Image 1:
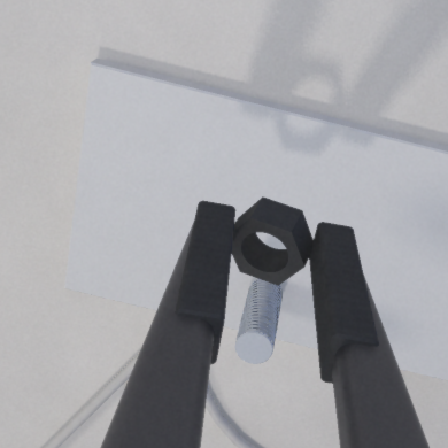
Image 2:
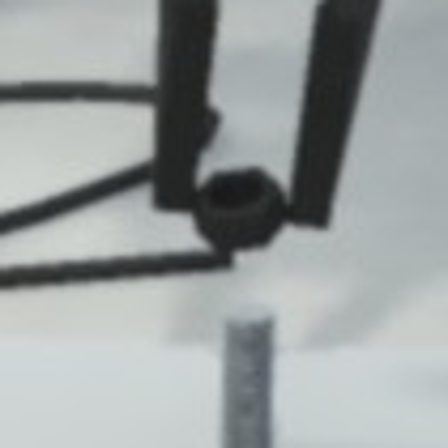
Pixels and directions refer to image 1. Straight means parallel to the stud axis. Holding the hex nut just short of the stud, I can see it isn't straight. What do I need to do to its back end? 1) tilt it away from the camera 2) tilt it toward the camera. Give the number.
2
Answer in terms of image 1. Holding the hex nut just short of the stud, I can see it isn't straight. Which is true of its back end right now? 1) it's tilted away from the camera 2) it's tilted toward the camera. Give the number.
1
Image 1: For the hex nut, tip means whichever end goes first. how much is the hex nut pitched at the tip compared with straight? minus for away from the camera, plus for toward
+15°
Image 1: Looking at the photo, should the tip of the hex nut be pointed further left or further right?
It should be pointed further left.
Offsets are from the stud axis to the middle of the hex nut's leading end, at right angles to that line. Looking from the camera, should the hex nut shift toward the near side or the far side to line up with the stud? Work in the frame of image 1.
Far side
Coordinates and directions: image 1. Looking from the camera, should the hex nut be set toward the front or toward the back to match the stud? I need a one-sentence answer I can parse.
It should be set toward the back.
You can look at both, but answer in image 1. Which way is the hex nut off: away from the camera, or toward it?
toward
